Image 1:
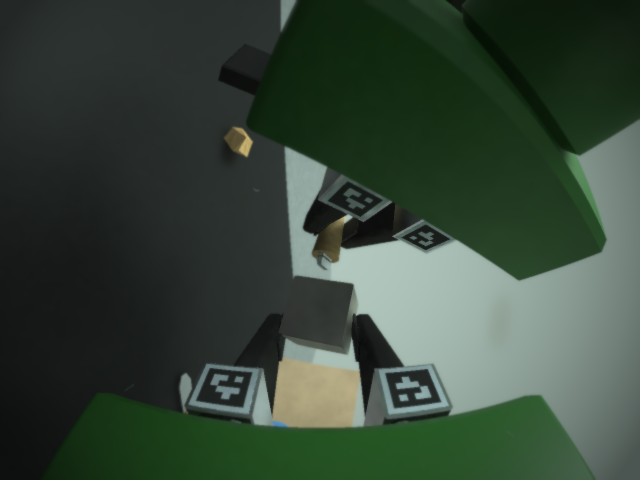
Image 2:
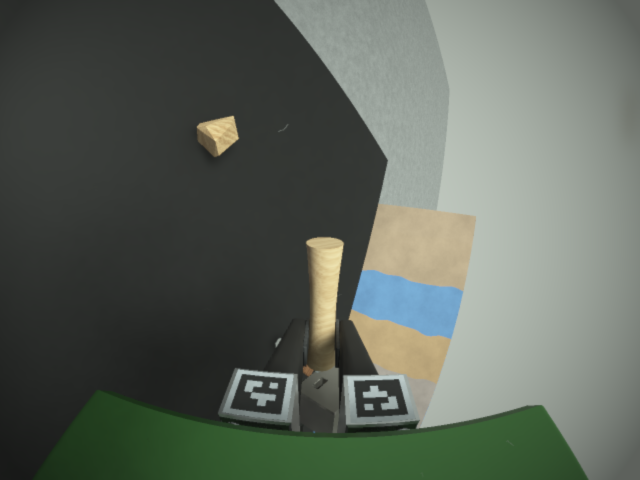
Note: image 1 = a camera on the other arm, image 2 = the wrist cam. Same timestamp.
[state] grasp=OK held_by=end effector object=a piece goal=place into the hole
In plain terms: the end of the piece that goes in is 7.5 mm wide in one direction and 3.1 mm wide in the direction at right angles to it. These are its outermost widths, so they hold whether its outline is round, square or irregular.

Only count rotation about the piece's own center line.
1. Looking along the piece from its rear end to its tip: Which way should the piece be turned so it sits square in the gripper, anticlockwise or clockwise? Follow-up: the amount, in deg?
30° clockwise

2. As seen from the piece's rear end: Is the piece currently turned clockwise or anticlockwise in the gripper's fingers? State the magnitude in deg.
30° anticlockwise

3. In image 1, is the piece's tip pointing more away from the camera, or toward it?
Toward

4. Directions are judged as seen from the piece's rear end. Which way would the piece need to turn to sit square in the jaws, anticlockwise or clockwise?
Clockwise
